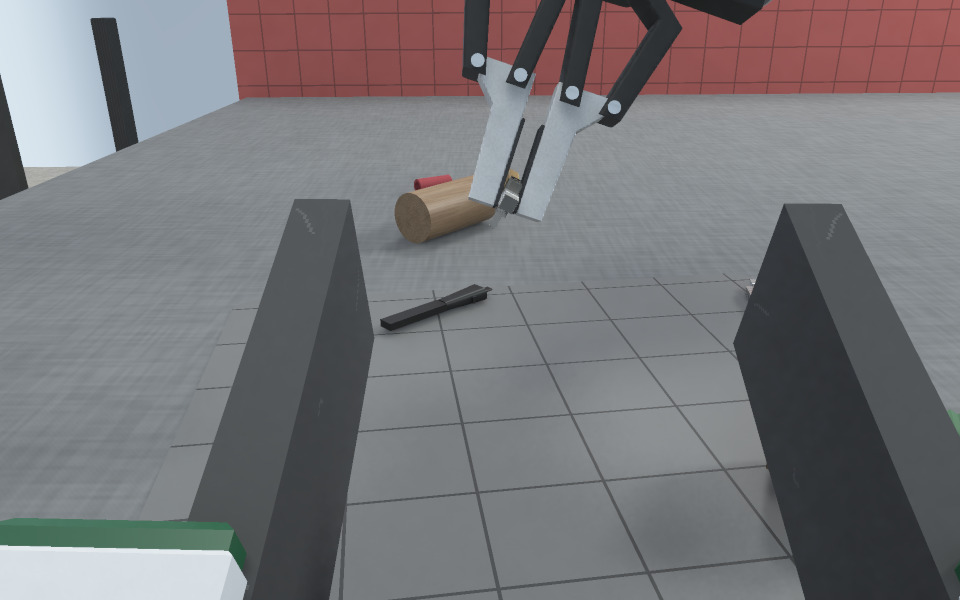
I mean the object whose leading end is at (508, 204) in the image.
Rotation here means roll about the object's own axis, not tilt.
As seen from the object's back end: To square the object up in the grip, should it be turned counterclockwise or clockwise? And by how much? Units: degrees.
10 degrees clockwise
